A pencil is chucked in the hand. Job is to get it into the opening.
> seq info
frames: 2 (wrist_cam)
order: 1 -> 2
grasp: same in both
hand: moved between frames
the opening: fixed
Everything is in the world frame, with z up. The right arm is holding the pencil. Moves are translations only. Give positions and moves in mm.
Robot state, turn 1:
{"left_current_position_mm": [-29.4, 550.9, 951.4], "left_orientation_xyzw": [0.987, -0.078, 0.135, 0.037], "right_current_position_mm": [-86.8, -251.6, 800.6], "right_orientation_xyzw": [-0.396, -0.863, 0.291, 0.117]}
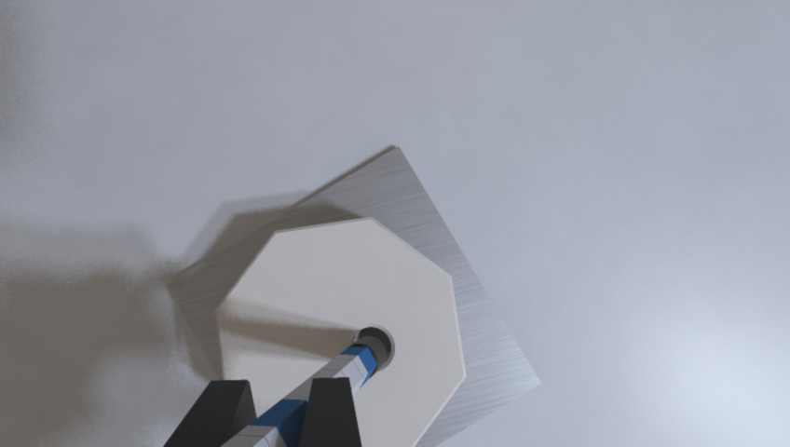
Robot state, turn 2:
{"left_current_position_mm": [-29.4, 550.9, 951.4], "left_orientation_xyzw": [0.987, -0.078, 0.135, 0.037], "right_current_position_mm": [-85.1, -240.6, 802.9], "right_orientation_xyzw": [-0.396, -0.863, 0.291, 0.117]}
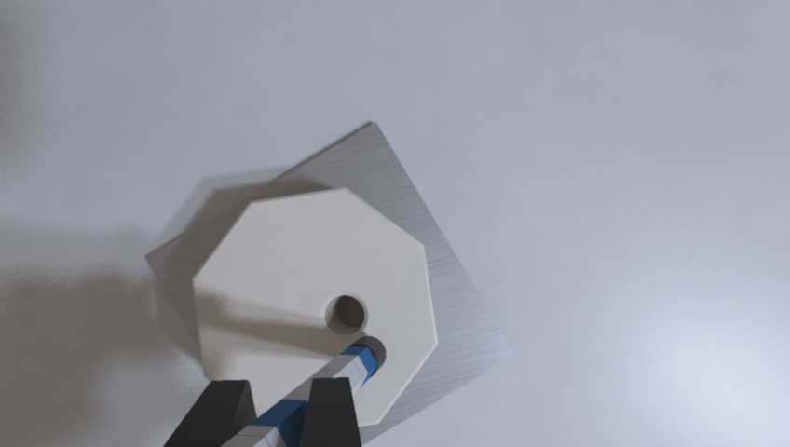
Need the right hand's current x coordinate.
-85.1
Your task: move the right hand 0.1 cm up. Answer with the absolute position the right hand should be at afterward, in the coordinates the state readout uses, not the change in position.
[-85.1, -240.6, 803.9]
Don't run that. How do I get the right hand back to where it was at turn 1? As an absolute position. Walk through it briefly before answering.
Now at [-85.1, -240.6, 802.9]
Move by [-1.7, -11.0, -2.3]
x: -85.1 - 1.7 = -86.8
y: -240.6 - 11.0 = -251.6
z: 802.9 - 2.3 = 800.6
So: [-86.8, -251.6, 800.6]
